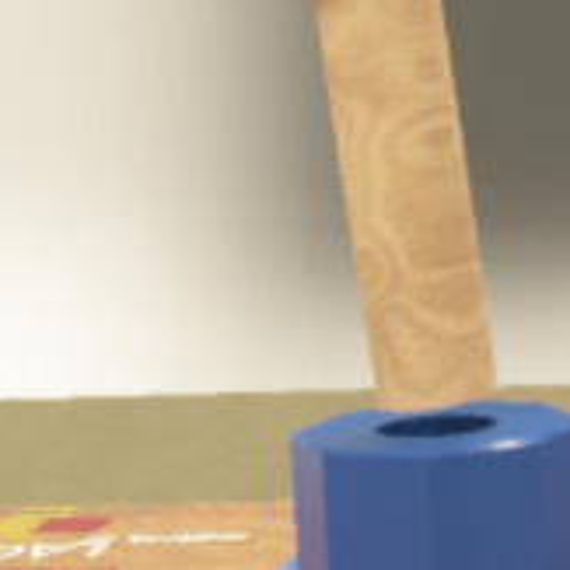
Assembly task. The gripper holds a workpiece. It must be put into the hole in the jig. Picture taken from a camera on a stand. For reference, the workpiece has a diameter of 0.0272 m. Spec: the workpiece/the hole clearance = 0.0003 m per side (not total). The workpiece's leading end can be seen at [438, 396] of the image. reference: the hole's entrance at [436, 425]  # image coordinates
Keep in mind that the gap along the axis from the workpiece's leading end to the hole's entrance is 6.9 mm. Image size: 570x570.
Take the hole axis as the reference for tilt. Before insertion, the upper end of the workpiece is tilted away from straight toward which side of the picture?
Left

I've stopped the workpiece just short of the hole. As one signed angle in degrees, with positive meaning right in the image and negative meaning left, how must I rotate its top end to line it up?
6°

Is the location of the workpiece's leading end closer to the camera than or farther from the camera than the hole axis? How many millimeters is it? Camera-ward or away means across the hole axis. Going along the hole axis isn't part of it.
Can't tell exactly from this view: somewhere between 4.0 mm closer and 14.0 mm farther. A closer look or another angle would help.

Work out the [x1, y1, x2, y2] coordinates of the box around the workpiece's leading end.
[378, 382, 498, 411]

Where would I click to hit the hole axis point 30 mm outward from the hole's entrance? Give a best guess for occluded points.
[429, 293]

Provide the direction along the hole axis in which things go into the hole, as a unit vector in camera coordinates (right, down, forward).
[0.04, 1.00, 0.06]

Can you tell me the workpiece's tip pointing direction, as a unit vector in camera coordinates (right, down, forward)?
[0.14, 0.99, 0.09]

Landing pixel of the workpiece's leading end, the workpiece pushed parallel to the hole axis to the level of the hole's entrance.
[440, 426]

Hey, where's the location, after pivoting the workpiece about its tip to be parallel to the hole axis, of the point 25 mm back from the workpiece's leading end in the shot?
[433, 286]
